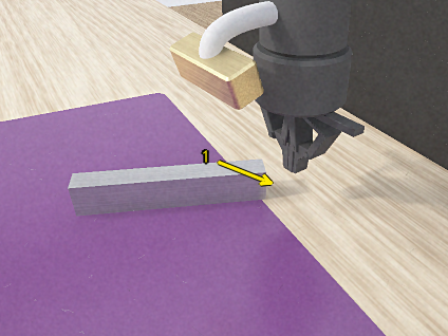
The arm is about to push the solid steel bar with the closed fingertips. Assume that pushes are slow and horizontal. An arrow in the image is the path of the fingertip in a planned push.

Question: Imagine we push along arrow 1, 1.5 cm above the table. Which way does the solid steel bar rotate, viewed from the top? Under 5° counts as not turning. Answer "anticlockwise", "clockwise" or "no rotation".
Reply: clockwise
